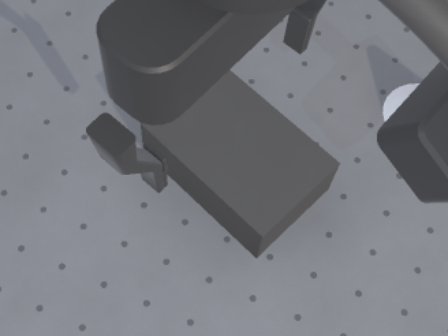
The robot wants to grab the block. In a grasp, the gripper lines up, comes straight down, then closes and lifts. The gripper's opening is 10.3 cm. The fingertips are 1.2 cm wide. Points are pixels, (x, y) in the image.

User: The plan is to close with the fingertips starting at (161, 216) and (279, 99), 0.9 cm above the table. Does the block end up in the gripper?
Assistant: Yes.
